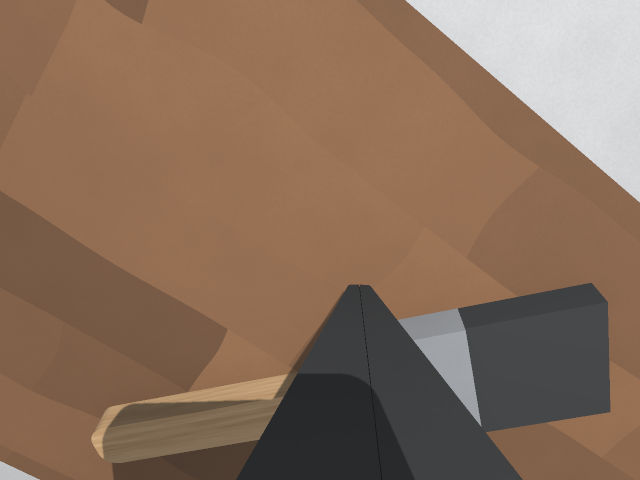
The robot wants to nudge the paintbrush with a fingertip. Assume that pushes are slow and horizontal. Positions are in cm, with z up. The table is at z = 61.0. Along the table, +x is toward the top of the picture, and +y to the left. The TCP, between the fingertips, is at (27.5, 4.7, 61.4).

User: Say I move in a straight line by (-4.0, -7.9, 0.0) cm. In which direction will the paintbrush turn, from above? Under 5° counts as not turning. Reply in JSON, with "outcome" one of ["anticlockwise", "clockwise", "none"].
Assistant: {"outcome": "clockwise"}
